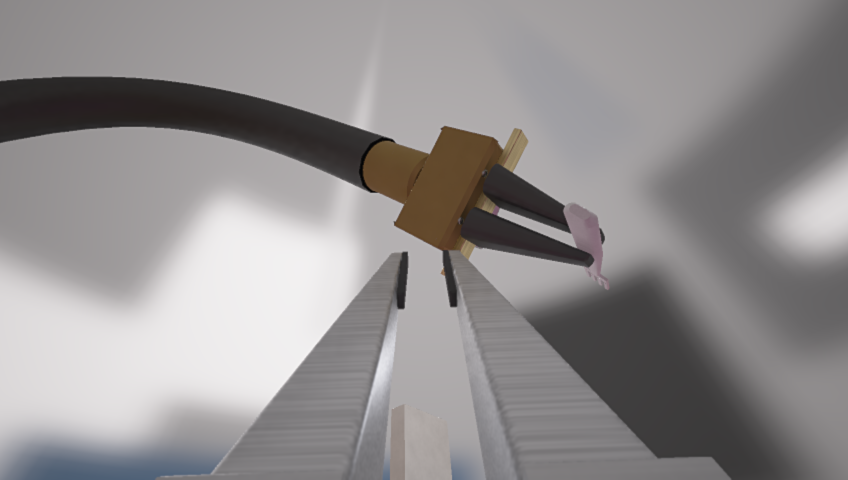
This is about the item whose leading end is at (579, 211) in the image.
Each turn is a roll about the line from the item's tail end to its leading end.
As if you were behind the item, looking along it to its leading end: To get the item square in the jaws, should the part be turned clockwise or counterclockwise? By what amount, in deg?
Clockwise, 12°
